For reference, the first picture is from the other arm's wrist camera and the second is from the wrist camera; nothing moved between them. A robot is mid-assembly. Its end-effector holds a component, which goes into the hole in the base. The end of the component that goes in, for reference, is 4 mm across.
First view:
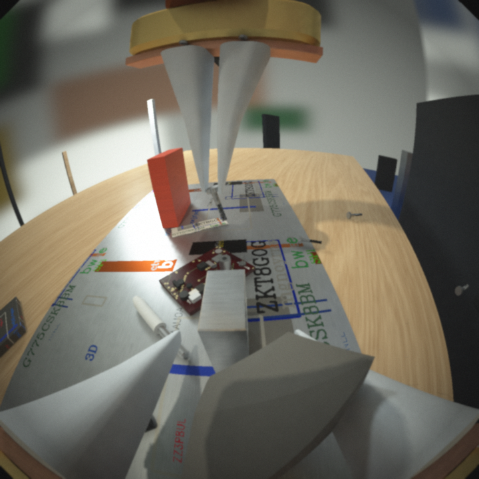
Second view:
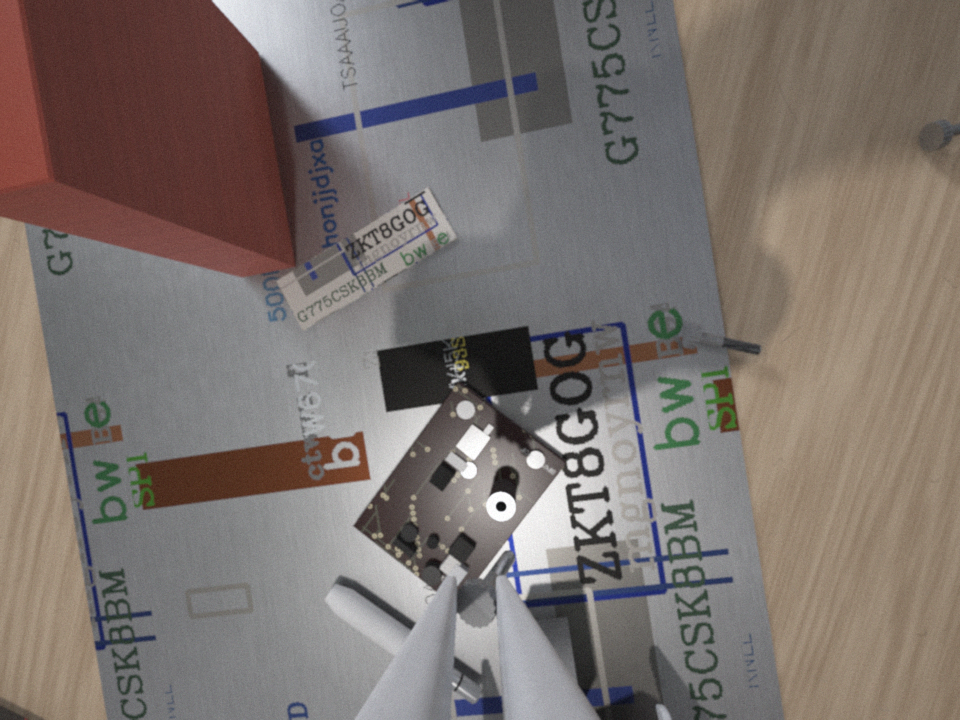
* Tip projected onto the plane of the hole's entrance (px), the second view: (512, 510)
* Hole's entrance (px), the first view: (224, 258)
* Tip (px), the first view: (224, 219)

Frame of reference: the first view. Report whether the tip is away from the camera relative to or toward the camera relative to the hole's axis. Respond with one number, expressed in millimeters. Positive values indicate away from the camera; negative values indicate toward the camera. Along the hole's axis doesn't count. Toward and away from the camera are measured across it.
-2
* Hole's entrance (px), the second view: (501, 506)

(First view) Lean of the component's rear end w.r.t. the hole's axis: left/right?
Left

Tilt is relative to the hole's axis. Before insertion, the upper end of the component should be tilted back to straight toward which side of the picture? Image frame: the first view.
Right
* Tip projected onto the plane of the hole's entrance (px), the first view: (229, 259)
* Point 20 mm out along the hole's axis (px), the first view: (221, 237)

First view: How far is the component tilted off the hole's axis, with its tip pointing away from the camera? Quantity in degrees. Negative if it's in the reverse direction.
-4
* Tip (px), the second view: (509, 556)
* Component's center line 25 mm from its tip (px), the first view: (212, 188)
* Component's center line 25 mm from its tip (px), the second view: (475, 605)
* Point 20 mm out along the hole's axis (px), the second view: (497, 529)
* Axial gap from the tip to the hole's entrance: 36 mm
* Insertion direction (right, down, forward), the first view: [0.06, 0.84, 0.54]
